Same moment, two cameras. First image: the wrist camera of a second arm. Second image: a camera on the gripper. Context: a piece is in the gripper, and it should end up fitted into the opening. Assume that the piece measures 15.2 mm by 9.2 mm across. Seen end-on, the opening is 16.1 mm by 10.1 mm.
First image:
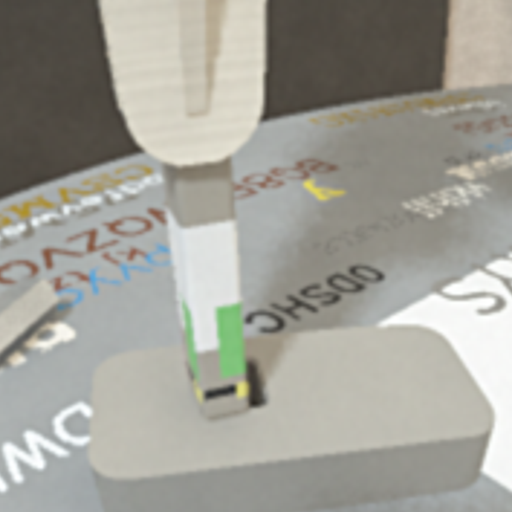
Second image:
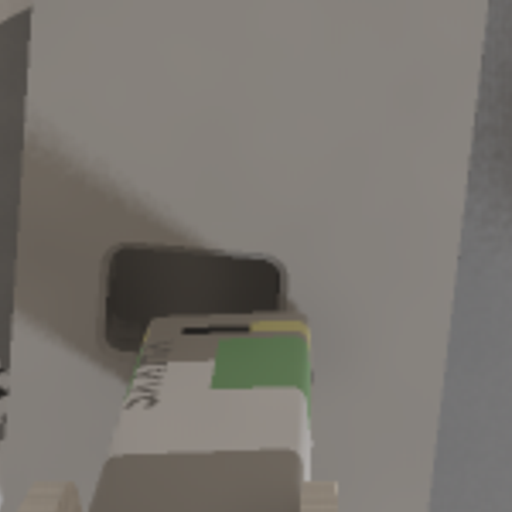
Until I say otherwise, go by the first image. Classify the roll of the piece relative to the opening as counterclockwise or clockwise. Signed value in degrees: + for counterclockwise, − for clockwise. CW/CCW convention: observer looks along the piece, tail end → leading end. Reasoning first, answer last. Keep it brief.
Across its leading end, its midline runs from (194,396) to (239,386)
Matched to the opening, that would run from (193,394) to (239,388)
So it's rolled about 8° counterclockwise
=> 8
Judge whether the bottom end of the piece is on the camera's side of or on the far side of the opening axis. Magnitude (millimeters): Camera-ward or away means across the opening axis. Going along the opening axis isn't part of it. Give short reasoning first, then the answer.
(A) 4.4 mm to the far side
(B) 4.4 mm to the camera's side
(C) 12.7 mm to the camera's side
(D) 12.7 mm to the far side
The first image: leading end at (216,391), opening at (236,382)
The second image: leading end at (230,361), opening at (191,307)
Let g be the gap along the axis, d the offset away from the first image's camera, and s the offset to the right in the first image
s ≈ -4.1 mm
In the first image it looks -1.6 mm out along the axis: 0.8 g + 0.6 d + 0.01 s = -1.6
In the second image it looks 4.2 mm across the axis (right is positive): -1.0 d + 0.05 s = 4.2
Solving: g = 1.4 mm, d = -4.4 mm
=> B
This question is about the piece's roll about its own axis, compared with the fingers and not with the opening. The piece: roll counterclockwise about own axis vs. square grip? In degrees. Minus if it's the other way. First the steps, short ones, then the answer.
Across its leading end, its midline runs from (194,396) to (239,386)
Square in the fingers, that would run from (194,396) to (239,387)
So it's rolled about 2° counterclockwise
=> 2
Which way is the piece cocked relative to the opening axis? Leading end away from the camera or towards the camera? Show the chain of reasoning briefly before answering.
Leading end at (216,391)
30 mm back along its center line: (202,252)
If it were straight, that would be at (206,254)
The difference has a component of 2.6 px away from the camera
At about 2.42 px/mm, that's 2.6 / 2.42 = 1.1 mm
Its tail end leans asin(1.1 / 30) = 2° that way, so its leading end points towards the camera
=> Towards
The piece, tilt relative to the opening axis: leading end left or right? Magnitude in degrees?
1 deg right
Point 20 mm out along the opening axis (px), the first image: (232,297)
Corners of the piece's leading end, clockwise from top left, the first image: (186,376), (229,367), (249,408), (203,418)
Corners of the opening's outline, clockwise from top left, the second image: (109,248), (282,263), (272,366), (102,351)
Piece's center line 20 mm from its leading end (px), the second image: (218,431)
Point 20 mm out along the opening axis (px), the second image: (184,369)
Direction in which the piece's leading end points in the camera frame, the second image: [0.04, -0.26, 0.96]
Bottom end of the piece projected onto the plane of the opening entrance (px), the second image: (230,357)
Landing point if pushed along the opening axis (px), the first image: (217,397)
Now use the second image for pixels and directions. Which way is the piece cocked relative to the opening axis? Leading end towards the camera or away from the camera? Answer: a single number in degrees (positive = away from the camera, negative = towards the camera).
-1
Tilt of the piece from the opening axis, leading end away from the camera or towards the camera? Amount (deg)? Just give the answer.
1 deg towards
